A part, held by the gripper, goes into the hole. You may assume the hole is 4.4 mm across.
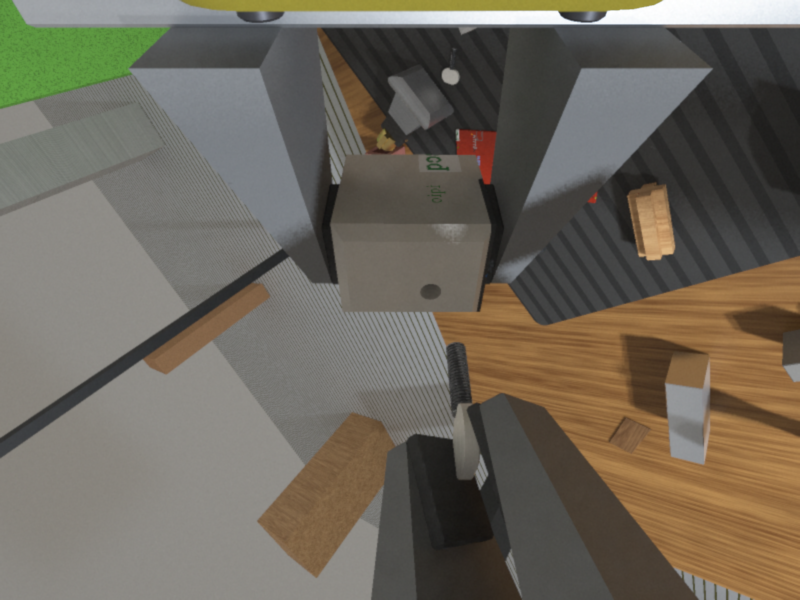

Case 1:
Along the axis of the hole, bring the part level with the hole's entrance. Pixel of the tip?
(451, 310)
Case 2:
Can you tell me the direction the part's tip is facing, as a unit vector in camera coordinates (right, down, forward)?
[0.00, -0.75, 0.66]
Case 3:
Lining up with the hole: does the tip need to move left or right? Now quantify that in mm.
left, 3.9 mm
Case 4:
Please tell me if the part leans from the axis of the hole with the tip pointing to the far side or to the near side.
near side
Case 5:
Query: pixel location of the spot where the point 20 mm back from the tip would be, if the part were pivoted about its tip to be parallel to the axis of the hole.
(467, 440)
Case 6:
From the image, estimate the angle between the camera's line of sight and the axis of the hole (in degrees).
41.6°
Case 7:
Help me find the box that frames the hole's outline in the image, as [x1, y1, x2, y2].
[420, 283, 441, 299]
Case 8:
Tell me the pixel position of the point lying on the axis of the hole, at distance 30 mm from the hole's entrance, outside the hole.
(440, 419)
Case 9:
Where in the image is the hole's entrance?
(430, 291)
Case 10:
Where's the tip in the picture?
(455, 347)
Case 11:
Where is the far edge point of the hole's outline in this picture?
(431, 299)
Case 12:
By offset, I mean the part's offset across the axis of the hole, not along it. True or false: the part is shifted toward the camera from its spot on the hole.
False
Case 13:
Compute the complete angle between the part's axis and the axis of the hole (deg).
4.9°
